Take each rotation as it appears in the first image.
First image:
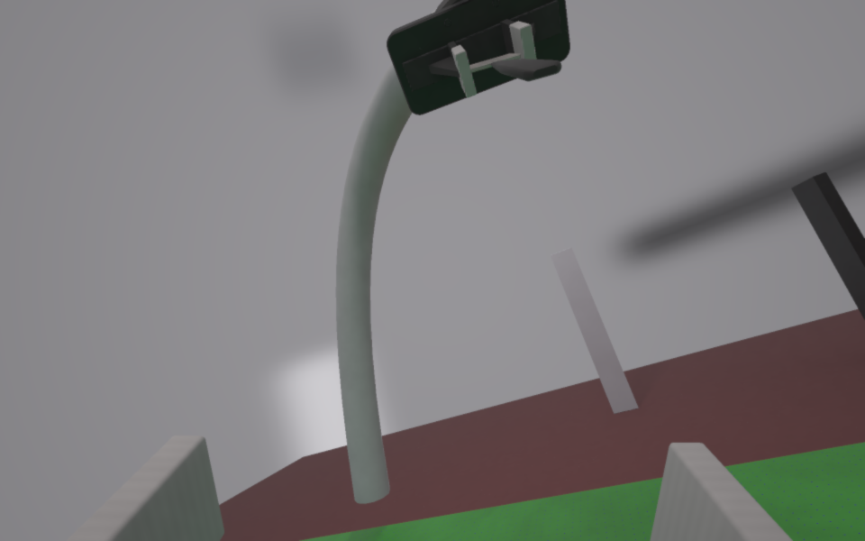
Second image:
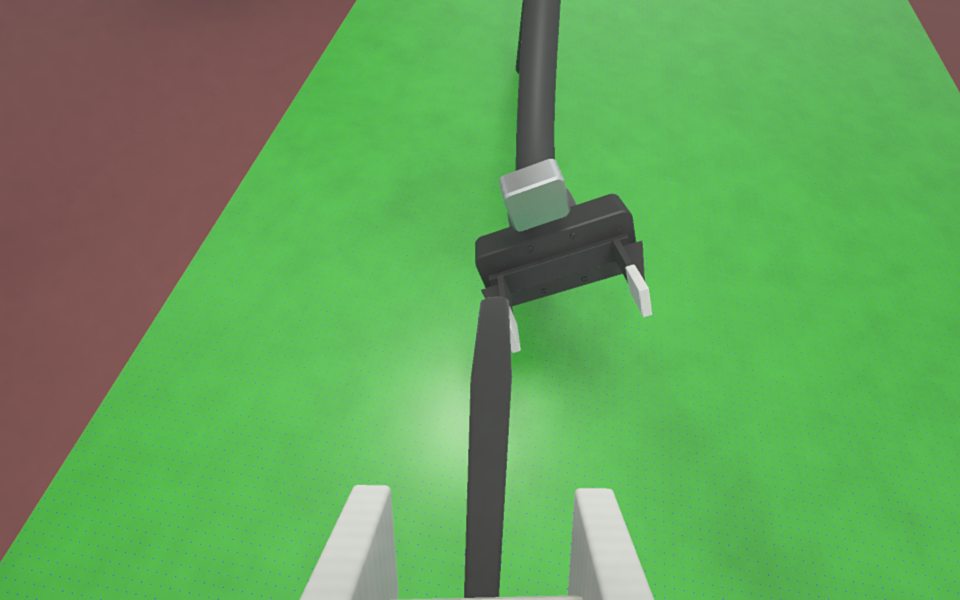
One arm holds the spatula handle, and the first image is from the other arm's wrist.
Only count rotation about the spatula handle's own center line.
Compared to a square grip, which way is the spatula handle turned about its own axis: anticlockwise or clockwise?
Clockwise
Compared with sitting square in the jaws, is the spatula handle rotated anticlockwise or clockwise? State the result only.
Clockwise
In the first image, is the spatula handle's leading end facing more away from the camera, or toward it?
Toward
